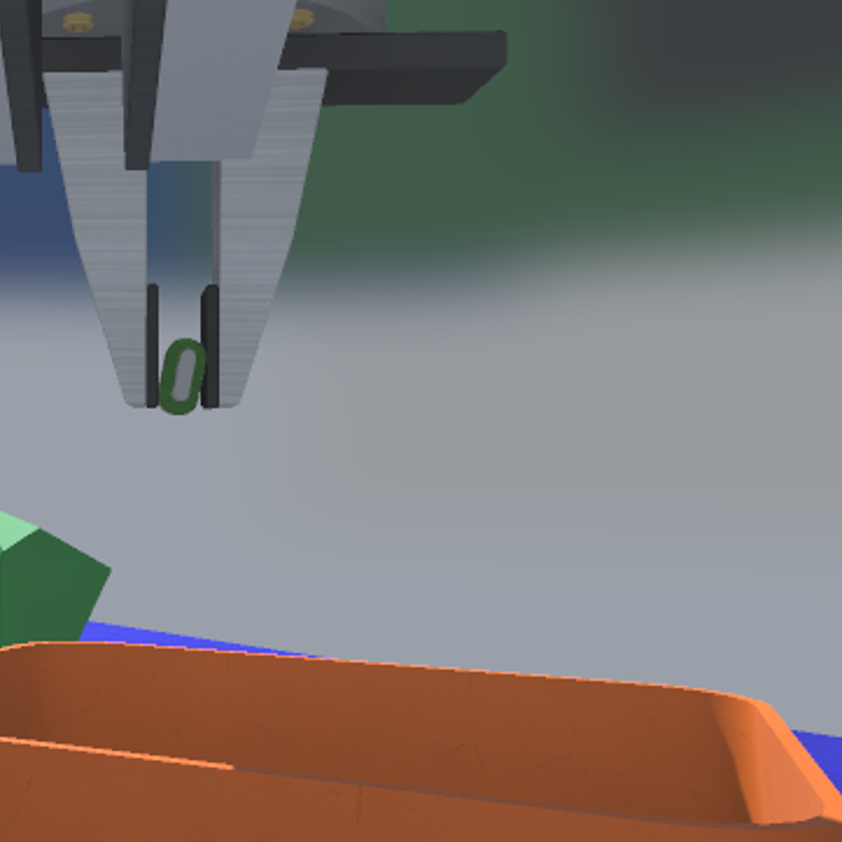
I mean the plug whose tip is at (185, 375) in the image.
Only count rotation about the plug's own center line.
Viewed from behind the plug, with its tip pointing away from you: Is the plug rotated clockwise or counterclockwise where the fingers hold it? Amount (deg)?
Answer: 11.0 deg counterclockwise
